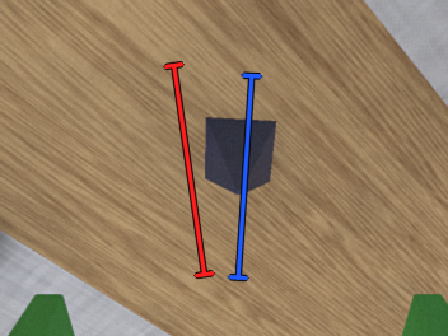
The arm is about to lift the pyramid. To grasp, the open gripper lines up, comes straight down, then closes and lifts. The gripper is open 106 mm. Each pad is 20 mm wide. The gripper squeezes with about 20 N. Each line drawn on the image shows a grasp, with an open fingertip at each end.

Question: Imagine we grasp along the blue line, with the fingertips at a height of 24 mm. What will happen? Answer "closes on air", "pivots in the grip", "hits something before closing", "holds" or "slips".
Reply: holds
